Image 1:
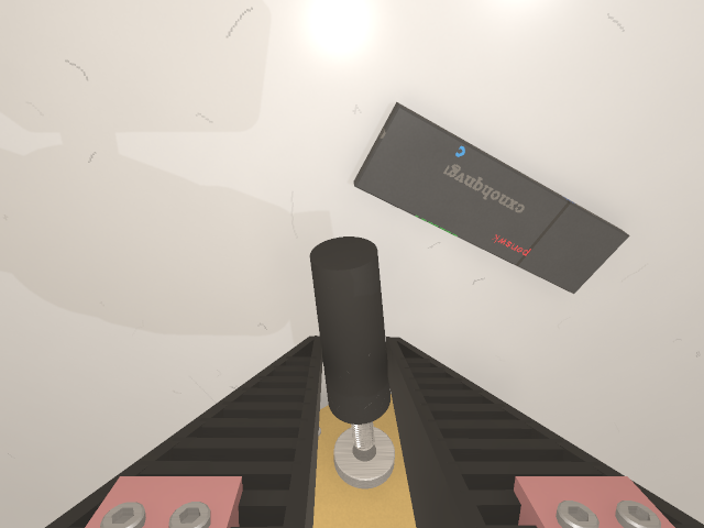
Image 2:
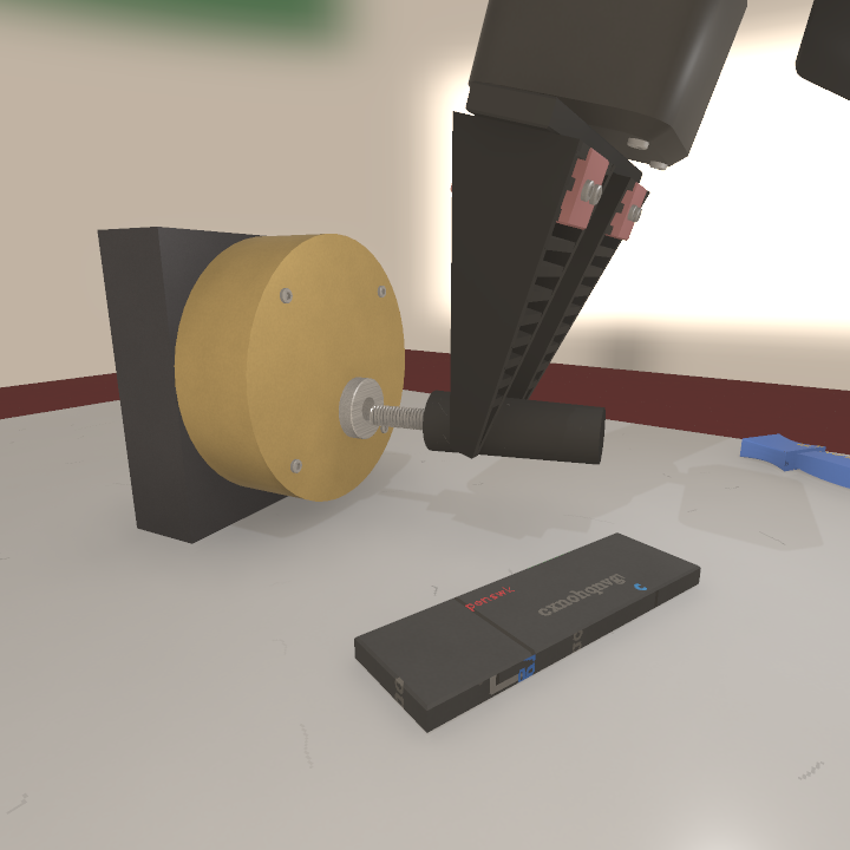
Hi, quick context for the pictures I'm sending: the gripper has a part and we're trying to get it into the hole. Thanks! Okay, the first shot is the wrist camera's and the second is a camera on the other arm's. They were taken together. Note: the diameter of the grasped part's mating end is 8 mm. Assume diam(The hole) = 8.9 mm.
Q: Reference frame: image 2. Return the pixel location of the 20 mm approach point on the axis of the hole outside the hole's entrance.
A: (416, 414)
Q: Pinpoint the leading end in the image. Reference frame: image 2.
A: (373, 414)
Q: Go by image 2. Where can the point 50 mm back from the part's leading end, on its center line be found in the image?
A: (506, 427)
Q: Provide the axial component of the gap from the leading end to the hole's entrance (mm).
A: 2.2 mm
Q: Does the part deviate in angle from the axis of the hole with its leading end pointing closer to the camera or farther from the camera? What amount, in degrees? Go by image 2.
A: Closer, 5.0°
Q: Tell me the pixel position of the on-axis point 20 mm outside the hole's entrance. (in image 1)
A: (365, 414)
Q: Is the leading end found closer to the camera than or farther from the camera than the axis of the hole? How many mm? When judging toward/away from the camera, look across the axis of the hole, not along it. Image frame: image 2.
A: Farther, 0.6 mm
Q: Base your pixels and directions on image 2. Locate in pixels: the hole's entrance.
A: (368, 408)
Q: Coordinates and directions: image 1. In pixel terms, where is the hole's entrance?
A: (364, 450)
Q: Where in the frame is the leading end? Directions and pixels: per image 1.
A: (364, 441)
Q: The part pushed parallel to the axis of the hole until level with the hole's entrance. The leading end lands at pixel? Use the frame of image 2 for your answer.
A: (368, 414)
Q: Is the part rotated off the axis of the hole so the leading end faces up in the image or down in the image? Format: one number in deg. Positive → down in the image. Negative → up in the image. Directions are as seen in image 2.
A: 1.5
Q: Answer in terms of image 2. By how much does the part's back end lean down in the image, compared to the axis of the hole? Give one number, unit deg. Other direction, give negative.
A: -1.5
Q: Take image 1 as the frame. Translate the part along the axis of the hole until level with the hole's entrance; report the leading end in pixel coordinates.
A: (363, 445)
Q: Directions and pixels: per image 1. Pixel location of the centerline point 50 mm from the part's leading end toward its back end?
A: (353, 339)
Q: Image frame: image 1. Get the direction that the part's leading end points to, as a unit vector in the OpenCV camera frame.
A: [0.08, 0.85, 0.51]
